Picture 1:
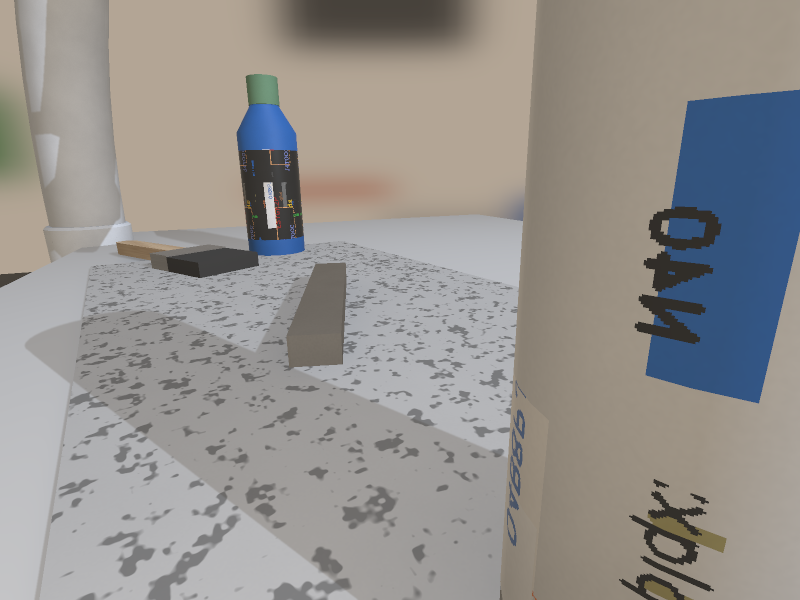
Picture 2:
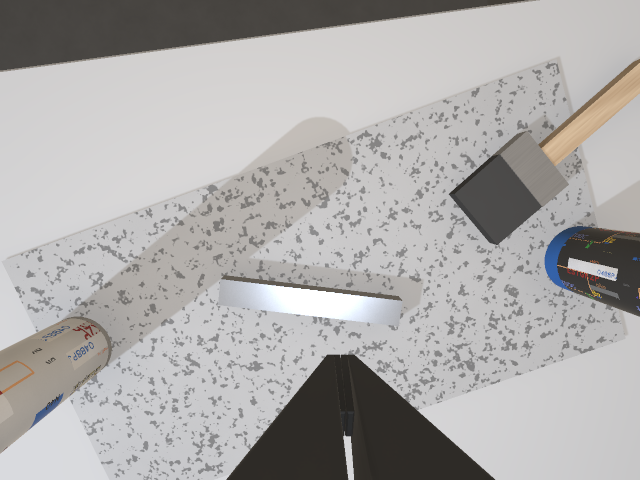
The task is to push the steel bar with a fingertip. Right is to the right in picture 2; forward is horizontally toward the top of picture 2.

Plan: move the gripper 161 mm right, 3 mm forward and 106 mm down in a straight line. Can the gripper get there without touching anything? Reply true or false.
false
